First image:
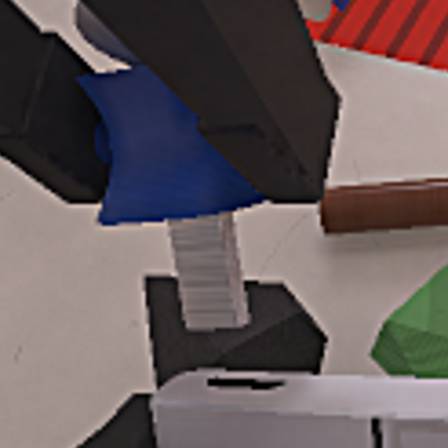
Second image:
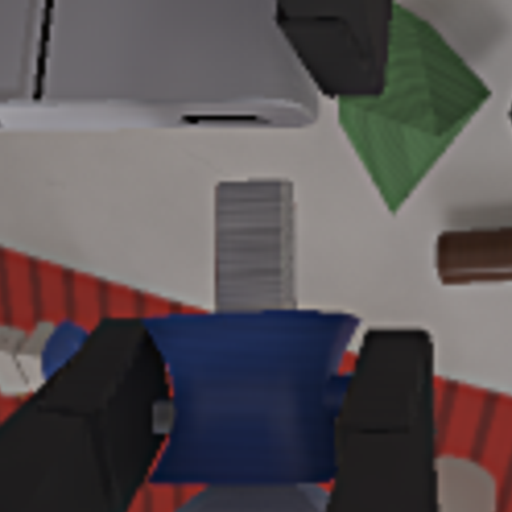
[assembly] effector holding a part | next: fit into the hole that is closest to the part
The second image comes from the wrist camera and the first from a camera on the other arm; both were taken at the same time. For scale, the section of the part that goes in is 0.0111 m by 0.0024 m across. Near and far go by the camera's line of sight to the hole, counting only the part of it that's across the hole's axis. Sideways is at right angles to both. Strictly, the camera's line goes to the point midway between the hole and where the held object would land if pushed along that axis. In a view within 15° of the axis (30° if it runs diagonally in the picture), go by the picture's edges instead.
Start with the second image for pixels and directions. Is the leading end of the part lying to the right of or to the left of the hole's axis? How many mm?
4.6 mm right
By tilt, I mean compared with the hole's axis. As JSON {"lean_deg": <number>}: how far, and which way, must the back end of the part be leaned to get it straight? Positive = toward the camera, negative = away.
{"lean_deg": -3}
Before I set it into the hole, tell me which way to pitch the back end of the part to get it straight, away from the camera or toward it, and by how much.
Away from the camera by 3°
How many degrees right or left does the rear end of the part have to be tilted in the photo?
4° left.
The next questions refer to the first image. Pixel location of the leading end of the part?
[215, 326]
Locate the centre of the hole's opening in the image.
[243, 383]
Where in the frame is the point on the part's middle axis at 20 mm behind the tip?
[193, 192]
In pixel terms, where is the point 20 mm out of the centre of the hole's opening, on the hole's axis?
[231, 250]
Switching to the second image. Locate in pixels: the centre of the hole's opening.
[221, 119]
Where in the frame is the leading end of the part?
[251, 182]
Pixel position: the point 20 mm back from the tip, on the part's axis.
[253, 333]
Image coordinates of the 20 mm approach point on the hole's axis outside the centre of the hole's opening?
[212, 269]
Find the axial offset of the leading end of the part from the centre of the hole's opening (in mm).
8.3
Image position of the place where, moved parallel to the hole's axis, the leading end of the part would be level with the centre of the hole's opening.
[255, 121]
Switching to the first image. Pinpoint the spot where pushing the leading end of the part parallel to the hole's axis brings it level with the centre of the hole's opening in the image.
[220, 379]
